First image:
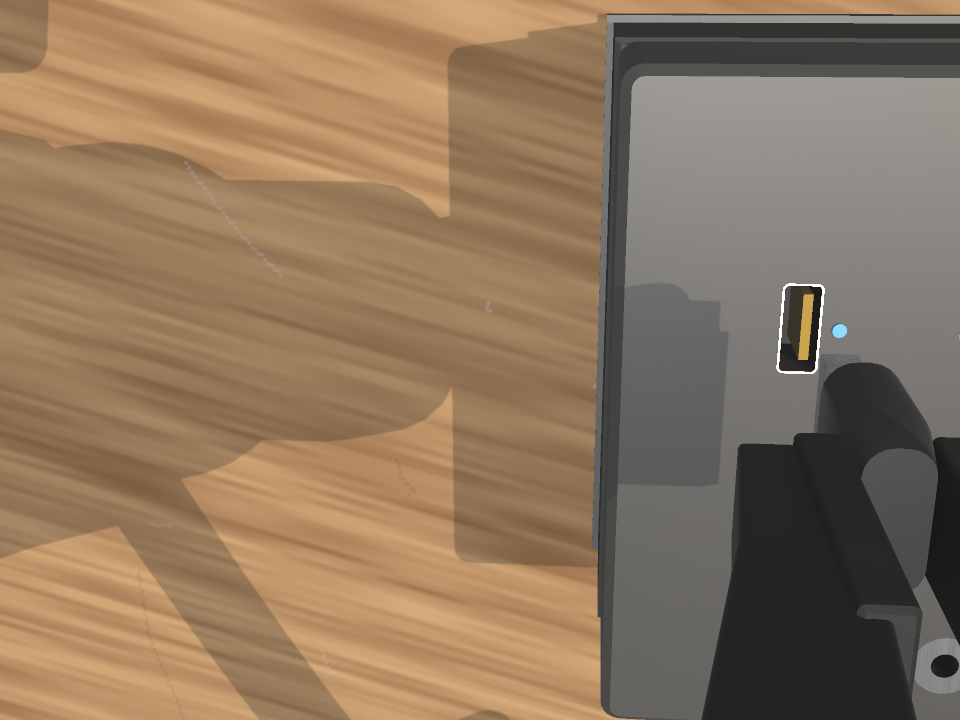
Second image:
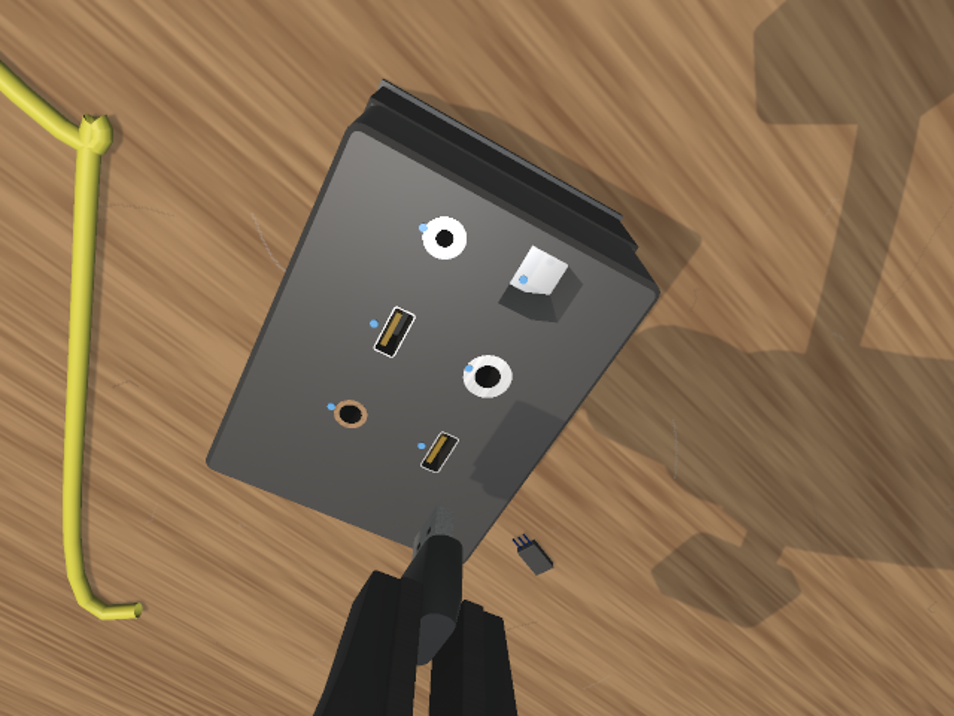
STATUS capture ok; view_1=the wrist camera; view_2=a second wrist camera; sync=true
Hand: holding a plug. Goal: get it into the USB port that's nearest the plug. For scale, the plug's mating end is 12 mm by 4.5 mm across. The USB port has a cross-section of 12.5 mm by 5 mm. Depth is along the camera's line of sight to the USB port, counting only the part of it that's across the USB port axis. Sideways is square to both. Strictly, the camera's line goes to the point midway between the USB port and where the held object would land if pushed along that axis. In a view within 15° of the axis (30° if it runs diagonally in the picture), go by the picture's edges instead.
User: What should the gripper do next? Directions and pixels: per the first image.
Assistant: It's lined up and straight, so slide it straight in.
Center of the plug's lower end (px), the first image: (835, 401)
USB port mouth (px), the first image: (800, 329)
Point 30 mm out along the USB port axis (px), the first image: (839, 410)
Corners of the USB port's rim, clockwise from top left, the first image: (785, 285), (822, 286), (814, 371), (778, 370)
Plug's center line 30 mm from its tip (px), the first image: (891, 517)
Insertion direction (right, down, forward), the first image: [0.09, -0.34, 0.94]
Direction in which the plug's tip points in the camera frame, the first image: [0.09, -0.33, 0.94]
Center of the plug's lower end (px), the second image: (433, 525)
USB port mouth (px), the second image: (439, 452)
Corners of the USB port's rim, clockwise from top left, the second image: (441, 432), (458, 439), (437, 472), (420, 465)
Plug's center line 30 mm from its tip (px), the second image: (425, 634)
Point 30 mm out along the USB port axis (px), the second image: (433, 531)
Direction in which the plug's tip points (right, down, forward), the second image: [0.00, -0.48, 0.88]
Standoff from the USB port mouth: 27.7 mm
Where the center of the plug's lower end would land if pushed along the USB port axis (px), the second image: (439, 453)
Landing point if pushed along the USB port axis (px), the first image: (800, 327)
